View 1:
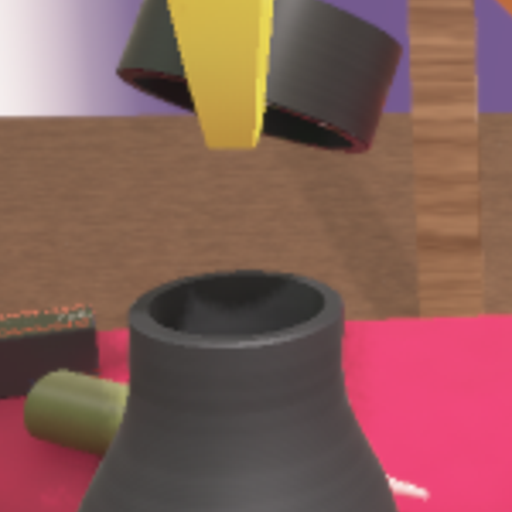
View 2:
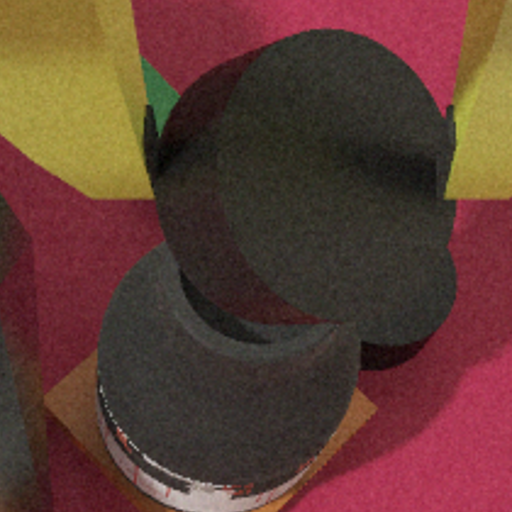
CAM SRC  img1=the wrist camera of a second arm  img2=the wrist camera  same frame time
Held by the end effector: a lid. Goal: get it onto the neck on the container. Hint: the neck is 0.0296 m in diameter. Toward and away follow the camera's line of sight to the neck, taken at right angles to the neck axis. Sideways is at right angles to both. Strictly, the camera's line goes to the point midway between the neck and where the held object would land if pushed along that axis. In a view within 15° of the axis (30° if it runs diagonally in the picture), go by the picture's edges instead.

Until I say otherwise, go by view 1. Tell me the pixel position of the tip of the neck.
(238, 304)

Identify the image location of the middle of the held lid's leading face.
(245, 114)

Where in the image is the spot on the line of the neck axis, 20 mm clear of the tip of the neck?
(238, 176)

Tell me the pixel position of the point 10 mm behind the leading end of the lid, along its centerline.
(269, 49)

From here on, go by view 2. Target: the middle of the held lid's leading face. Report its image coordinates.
(274, 189)

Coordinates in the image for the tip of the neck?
(258, 269)

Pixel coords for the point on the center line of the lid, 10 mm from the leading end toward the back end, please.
(318, 179)

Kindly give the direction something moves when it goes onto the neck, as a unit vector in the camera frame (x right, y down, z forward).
[-0.16, 0.45, 0.88]

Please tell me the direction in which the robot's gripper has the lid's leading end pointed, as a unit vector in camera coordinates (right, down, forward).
[-0.55, 0.13, 0.82]

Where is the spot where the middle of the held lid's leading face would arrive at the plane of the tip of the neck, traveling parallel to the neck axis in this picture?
(245, 276)

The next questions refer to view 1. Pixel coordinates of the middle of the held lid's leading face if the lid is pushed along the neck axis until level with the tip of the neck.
(246, 309)

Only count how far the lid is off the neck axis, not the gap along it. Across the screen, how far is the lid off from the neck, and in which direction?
1 mm to the right

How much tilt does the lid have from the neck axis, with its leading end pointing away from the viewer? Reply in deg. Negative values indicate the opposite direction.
-23.7

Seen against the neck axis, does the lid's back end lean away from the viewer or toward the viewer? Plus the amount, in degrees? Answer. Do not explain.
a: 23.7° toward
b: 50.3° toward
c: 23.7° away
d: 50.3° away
c

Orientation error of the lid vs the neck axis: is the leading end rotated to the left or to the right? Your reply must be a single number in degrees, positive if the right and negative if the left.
-18.3

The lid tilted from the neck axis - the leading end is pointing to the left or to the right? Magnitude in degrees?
18.3° left

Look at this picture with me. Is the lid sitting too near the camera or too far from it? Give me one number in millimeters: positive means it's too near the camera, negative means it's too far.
+2 mm

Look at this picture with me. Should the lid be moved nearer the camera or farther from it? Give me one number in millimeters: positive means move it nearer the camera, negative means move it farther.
-2 mm

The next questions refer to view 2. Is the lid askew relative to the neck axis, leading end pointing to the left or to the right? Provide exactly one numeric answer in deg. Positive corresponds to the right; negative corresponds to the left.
-28.5
